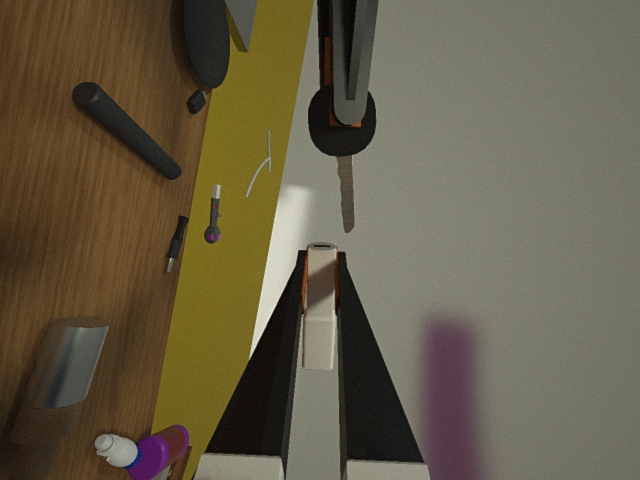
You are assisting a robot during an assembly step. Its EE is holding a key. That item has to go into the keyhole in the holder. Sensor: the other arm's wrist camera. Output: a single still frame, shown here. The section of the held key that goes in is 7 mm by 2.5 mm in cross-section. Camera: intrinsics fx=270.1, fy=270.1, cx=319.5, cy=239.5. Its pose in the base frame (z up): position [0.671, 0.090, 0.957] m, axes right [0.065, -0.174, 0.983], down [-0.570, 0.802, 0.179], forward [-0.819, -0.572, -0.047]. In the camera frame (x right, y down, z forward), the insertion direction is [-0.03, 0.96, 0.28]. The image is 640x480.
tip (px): (347, 231)
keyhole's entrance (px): (322, 246)
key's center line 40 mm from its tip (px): (342, 138)
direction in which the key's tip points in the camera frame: [0.09, 0.92, 0.37]
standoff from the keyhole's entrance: 7.3 mm
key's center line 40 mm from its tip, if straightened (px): (353, 138)
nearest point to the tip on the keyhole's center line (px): (322, 230)
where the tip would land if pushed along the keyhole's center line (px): (346, 247)
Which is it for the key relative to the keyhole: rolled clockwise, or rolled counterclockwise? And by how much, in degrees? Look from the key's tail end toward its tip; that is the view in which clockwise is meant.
Hard to tell from this view: probably between 21° clockwise and 9° counterclockwise. I'd look again from closer, or from another side.
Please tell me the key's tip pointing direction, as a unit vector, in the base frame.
[-0.83, 0.51, 0.23]
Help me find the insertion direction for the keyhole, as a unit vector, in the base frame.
[-0.78, 0.62, 0.13]
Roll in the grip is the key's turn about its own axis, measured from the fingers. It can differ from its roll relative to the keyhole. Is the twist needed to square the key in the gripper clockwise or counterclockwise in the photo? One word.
counterclockwise
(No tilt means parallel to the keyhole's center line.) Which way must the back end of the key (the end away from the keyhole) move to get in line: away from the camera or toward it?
Away from the camera
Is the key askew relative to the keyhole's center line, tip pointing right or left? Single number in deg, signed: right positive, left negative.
7
